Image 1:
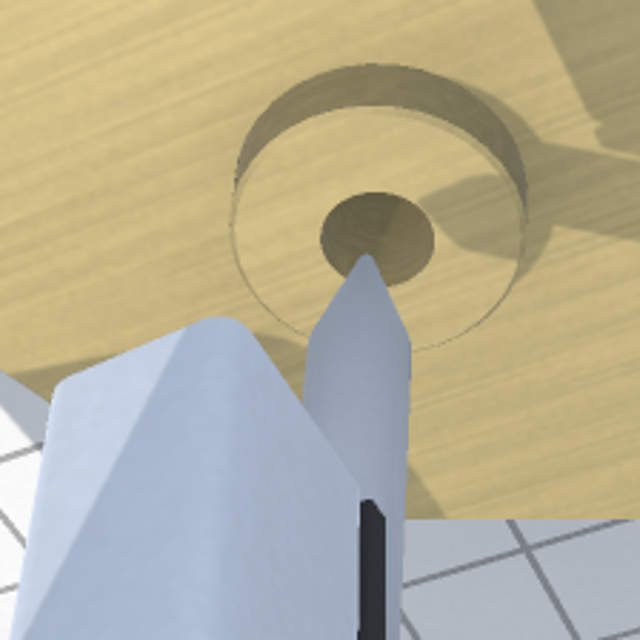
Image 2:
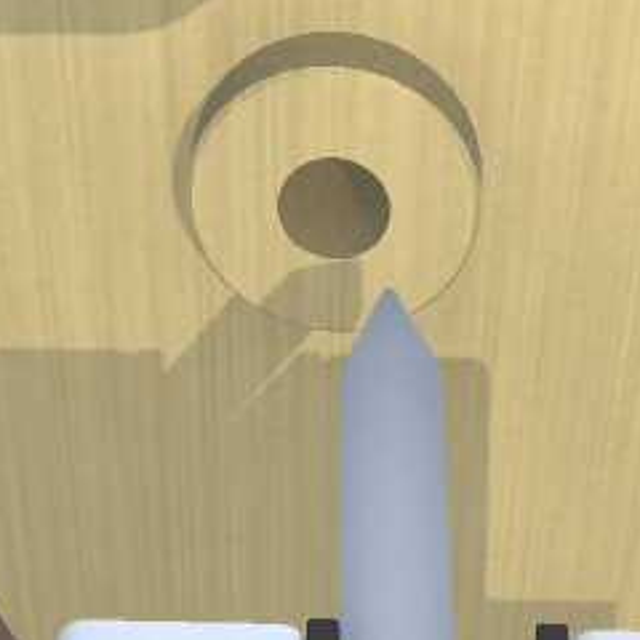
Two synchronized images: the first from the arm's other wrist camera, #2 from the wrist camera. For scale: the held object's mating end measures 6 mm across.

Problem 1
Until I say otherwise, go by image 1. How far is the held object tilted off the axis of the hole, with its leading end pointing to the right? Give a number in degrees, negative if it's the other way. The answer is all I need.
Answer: 0.0
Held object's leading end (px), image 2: (388, 293)
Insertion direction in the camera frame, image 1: [0.03, -0.72, 0.69]
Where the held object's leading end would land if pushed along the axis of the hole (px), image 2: (391, 230)
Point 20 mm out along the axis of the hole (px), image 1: (364, 446)

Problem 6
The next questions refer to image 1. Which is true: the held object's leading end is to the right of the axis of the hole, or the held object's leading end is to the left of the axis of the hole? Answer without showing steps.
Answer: Left

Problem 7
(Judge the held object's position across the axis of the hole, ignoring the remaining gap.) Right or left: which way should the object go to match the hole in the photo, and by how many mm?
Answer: Right, 0.6 mm
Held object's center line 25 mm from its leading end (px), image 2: (394, 554)

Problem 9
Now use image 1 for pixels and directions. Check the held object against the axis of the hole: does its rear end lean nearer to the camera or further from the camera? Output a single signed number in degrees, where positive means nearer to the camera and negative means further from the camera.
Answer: 2.2
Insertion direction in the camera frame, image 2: [-0.01, -0.70, 0.72]
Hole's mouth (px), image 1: (377, 240)
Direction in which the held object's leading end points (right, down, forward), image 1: [0.03, -0.70, 0.72]
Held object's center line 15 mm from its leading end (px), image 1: (355, 415)
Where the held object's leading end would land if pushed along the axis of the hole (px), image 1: (371, 187)

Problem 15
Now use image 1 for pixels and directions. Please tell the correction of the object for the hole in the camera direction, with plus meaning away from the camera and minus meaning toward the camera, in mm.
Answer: +4.0 mm
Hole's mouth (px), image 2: (334, 209)
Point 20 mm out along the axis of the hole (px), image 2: (319, 386)
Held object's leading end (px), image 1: (366, 260)
